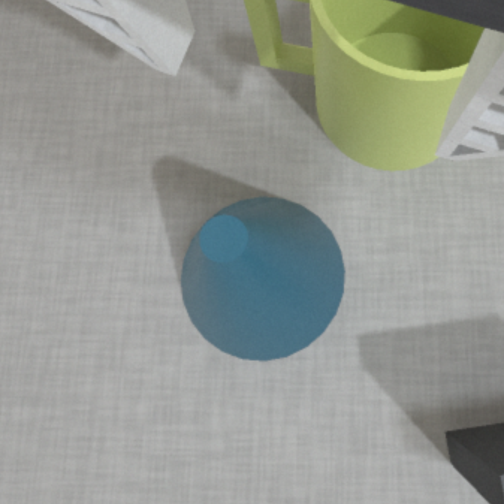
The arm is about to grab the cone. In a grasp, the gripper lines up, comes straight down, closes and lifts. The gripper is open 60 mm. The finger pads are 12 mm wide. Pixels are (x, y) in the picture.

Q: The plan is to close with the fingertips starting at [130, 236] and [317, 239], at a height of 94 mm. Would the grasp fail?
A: No.
